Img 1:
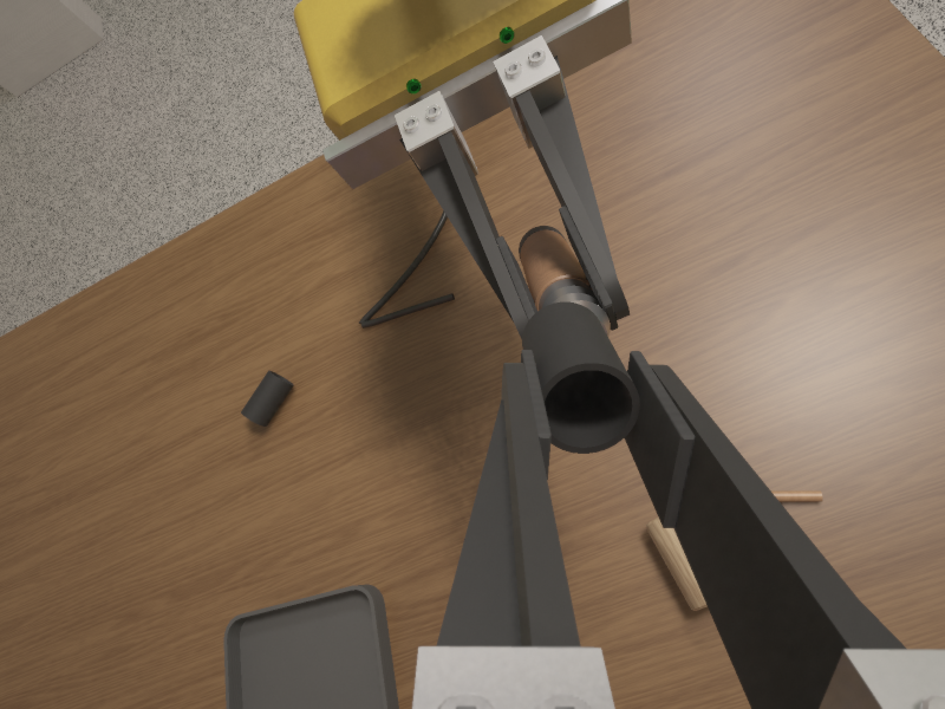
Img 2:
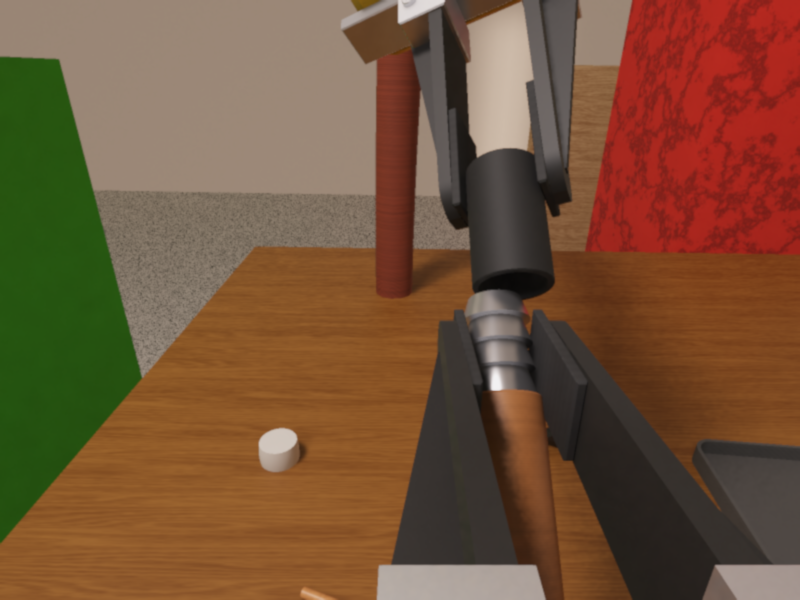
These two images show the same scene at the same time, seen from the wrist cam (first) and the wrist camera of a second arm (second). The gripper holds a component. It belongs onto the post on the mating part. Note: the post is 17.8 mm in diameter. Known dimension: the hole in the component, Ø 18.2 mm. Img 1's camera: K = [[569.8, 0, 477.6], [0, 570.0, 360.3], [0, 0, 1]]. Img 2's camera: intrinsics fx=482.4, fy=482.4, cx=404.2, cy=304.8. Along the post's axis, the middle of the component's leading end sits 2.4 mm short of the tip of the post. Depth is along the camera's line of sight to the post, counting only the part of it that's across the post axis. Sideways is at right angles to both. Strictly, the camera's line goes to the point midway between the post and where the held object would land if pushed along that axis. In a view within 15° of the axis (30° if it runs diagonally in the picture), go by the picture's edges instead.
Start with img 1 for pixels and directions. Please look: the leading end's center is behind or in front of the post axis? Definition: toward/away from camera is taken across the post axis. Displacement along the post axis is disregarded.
In front
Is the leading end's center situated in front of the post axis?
Yes
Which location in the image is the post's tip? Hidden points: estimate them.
(581, 339)
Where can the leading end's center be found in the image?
(562, 340)
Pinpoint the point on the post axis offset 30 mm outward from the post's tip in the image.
(605, 393)
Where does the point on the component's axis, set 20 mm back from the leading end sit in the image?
(574, 374)
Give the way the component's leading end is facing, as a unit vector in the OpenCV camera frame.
[-0.01, -0.43, 0.90]
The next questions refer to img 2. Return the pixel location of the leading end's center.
(513, 287)
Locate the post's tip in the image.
(494, 300)
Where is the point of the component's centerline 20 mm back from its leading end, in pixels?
(507, 221)
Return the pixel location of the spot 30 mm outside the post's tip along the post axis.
(487, 204)
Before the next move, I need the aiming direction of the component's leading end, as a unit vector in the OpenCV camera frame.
[0.00, 0.93, -0.37]
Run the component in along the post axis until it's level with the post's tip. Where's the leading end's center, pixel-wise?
(513, 295)
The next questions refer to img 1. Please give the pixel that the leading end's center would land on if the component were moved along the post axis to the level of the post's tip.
(561, 336)
